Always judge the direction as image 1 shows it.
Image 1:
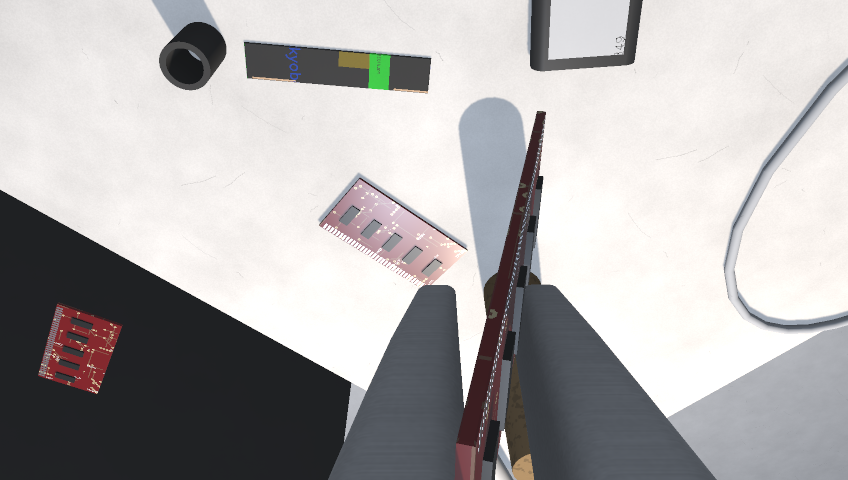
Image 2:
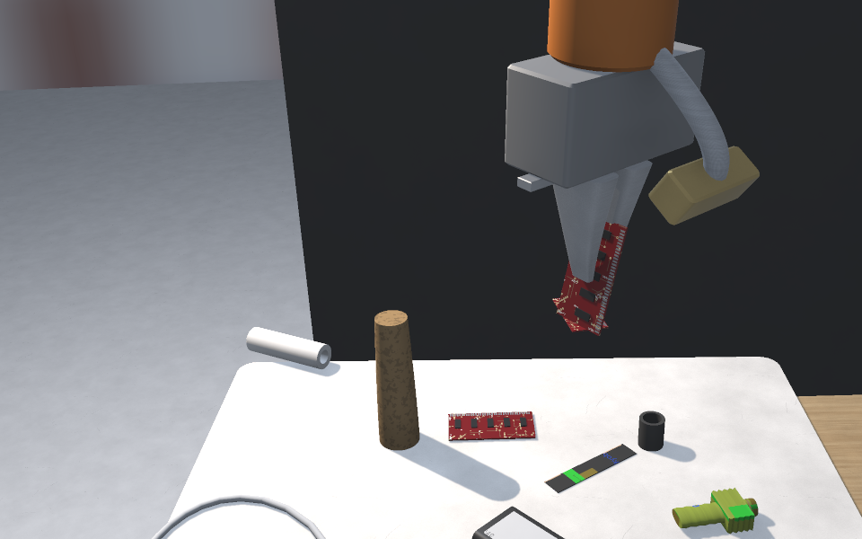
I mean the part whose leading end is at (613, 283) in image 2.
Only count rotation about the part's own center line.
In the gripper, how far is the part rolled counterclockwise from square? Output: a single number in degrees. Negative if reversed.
-14
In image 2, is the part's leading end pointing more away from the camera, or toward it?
Toward
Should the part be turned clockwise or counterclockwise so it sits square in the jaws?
Counterclockwise
